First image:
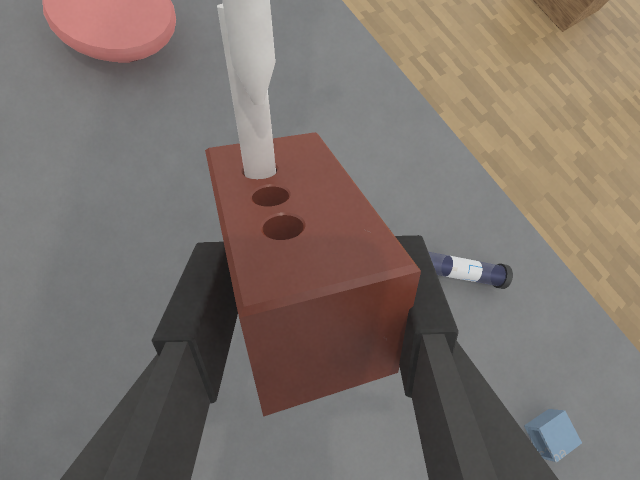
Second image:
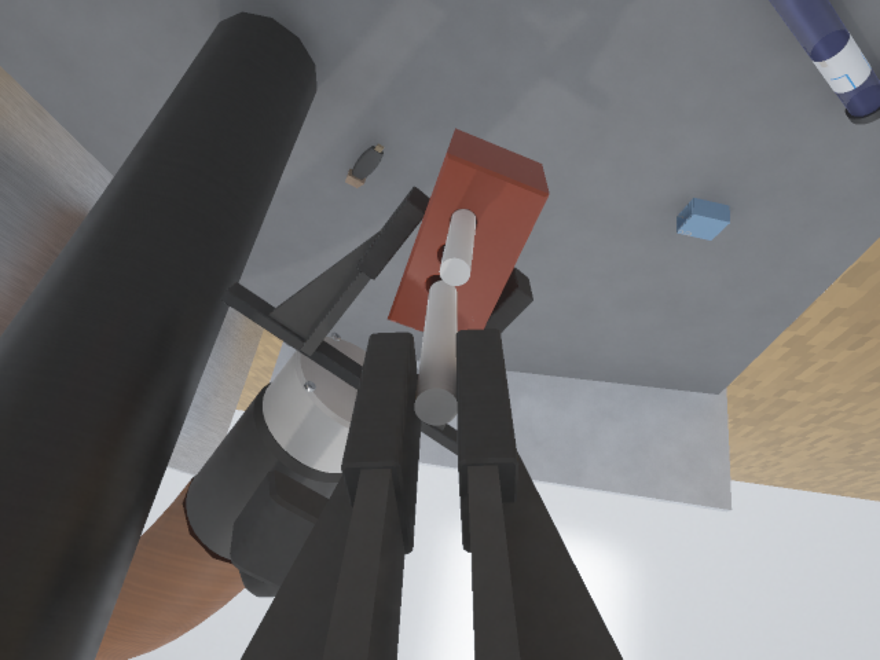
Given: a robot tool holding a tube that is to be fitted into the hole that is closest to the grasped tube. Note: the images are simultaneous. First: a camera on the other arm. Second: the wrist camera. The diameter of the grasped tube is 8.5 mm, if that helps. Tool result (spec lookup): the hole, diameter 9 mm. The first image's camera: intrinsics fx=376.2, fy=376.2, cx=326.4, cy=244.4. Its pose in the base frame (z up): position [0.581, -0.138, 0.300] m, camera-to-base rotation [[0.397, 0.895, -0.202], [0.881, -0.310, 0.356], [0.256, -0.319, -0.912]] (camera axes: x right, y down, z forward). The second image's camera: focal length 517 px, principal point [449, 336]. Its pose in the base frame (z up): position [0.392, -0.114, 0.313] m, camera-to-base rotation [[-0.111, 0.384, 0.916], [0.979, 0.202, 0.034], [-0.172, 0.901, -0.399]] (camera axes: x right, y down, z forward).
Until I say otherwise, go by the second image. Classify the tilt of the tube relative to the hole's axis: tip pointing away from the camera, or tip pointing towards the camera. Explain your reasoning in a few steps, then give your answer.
If it were straight, the tube would be seen about 28° from end-on
It's seen about 20° from end-on
Its back end leans 28 - 20 = 8° towards the camera, so its tip points away from the camera
Answer: Away

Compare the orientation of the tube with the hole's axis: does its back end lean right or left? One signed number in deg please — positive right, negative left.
3

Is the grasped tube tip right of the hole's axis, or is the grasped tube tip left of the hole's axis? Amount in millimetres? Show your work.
Tip at [443, 285], hole at [449, 255]
Gap along the axis ≈ 22.3 mm
Pushed straight in, it lands at [449, 255]
Its miss has a component of 0.5 px left
Scale that way ≈ 2.87 px/mm
Offset = 0.5 / 2.87 = 0.2 mm
Answer: 0.2 mm left
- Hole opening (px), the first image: [270, 194]
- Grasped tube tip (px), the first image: [258, 103]
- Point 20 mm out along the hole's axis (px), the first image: [260, 114]
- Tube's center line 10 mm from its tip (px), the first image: [252, 49]
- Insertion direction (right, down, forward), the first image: [0.00, 0.76, 0.65]
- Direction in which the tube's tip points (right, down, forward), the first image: [0.03, 0.85, 0.53]
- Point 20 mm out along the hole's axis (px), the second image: [444, 282]
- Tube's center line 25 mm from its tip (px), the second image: [441, 317]
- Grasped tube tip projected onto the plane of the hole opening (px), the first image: [269, 195]
